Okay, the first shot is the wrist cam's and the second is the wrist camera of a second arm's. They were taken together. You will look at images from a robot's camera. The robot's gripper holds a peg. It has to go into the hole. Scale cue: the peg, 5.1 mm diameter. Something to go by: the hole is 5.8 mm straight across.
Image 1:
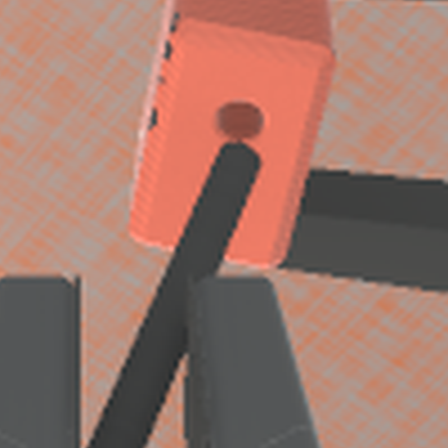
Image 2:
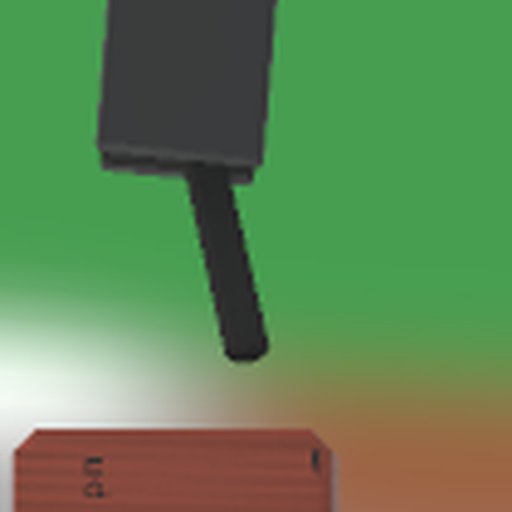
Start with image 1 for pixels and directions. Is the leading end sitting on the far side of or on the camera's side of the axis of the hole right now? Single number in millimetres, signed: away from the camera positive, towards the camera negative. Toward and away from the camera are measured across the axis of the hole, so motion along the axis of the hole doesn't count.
-1.9
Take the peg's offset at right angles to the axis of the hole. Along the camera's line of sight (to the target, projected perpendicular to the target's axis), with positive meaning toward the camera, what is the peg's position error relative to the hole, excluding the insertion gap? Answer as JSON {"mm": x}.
{"mm": 1.9}
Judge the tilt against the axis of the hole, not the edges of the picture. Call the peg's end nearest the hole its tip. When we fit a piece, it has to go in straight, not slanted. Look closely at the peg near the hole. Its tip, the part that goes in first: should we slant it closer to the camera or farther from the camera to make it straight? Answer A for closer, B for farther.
B
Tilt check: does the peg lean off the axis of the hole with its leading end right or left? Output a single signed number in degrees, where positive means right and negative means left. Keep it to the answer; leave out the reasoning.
17
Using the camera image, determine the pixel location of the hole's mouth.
[240, 122]
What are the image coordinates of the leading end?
[241, 154]
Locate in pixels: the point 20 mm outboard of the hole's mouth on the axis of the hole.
[238, 232]
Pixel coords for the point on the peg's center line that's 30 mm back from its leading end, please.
[149, 369]
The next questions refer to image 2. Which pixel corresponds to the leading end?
[248, 356]
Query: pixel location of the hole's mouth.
[230, 434]
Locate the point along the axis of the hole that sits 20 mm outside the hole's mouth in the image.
[231, 256]
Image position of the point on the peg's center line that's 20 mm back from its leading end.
[213, 200]
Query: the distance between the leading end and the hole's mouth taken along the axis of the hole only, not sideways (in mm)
8.7 mm
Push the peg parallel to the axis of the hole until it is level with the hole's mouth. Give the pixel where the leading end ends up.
[248, 434]
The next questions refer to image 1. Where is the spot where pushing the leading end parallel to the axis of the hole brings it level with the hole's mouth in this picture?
[242, 109]
